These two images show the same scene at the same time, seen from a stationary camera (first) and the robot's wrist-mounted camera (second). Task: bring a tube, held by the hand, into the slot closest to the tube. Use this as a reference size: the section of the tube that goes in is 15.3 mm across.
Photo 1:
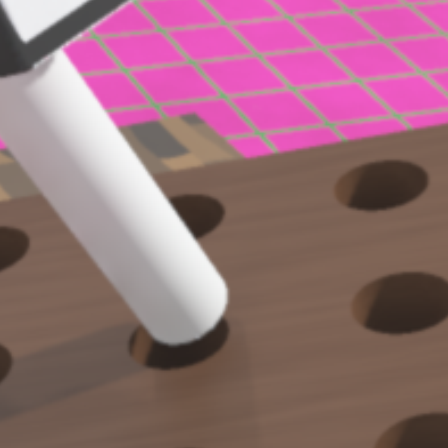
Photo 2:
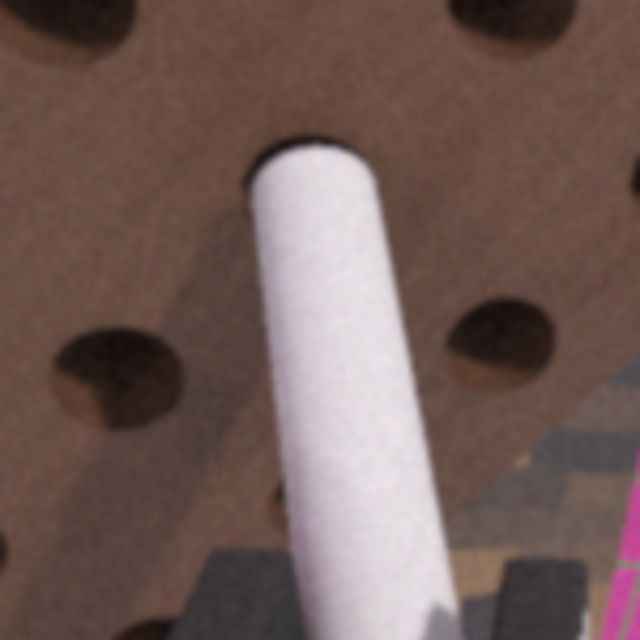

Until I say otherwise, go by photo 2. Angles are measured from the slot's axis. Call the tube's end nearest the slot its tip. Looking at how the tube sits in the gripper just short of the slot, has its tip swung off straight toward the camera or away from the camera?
Its tip has swung 21.1° toward the camera.
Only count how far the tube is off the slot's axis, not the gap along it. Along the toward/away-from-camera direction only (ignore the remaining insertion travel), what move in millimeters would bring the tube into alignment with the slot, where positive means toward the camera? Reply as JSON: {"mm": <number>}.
{"mm": -3}
